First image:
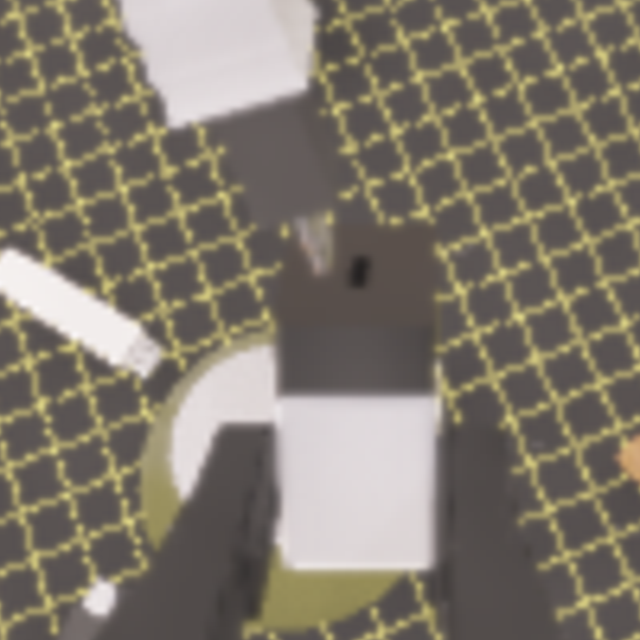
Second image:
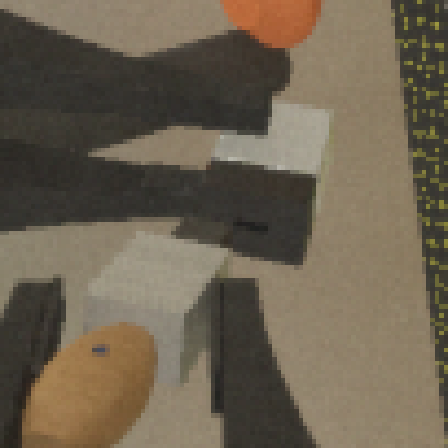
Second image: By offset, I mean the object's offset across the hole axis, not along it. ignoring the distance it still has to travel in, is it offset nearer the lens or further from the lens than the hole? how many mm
nearer the lens, 1.7 mm
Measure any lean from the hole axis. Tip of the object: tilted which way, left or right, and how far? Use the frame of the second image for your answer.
7° to the right
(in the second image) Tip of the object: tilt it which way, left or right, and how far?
7° to the left
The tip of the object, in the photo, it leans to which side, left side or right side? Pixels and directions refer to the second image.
right
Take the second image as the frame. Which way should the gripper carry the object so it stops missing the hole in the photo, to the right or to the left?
It should carry it to the right.
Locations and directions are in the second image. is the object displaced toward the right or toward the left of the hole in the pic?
toward the left
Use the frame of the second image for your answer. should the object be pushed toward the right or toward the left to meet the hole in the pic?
toward the right
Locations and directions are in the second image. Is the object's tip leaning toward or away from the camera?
It's leaning away from the camera.
